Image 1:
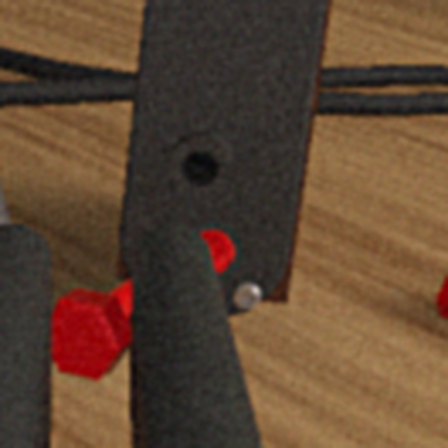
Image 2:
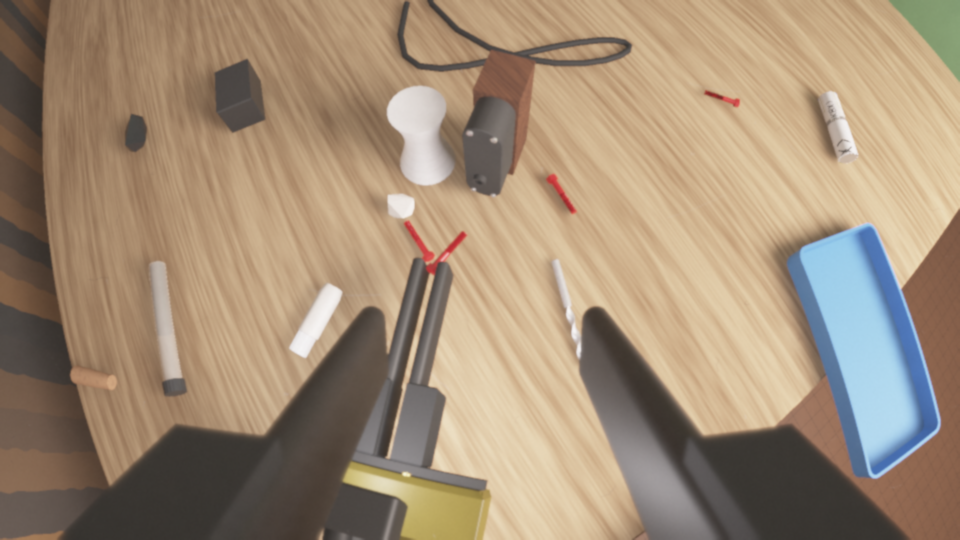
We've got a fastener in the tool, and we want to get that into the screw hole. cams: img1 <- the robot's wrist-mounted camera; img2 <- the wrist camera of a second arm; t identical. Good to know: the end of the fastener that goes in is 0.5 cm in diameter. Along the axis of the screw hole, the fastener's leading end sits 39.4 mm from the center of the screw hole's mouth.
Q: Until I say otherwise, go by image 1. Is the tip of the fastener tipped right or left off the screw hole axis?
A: Right

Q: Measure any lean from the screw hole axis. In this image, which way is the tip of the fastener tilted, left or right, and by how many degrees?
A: Right, 20 degrees

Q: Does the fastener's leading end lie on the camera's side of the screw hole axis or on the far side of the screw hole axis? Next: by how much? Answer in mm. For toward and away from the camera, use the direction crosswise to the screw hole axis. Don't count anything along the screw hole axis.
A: Camera's side, 3.7 mm

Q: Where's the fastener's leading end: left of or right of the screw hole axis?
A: Right

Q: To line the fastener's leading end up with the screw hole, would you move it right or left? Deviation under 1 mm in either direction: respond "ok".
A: Left

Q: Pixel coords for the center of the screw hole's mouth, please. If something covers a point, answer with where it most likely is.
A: [200, 168]

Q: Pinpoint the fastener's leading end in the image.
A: [215, 249]

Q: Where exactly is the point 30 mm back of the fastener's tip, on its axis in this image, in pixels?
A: [95, 329]

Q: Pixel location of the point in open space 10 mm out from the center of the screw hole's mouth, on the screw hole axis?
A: [195, 190]

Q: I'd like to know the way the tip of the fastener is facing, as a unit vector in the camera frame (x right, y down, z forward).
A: [0.47, -0.17, 0.86]

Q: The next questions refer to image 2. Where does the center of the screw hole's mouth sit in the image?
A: [478, 182]

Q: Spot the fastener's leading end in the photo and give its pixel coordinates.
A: [464, 233]

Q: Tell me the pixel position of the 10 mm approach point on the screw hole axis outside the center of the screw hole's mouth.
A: [473, 194]

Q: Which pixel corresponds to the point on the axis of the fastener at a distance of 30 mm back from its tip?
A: [434, 267]

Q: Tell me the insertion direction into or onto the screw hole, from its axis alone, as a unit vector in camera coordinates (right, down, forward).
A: [0.32, -0.90, 0.30]

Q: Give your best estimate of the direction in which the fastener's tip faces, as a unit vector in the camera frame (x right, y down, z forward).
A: [0.63, -0.73, 0.27]

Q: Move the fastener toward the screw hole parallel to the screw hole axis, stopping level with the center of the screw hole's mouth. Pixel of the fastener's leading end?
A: [484, 181]

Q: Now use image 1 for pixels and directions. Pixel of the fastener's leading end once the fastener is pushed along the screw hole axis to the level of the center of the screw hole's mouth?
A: [231, 150]

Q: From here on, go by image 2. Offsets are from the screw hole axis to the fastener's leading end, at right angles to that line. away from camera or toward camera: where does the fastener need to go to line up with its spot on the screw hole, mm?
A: away from camera, 4.1 mm
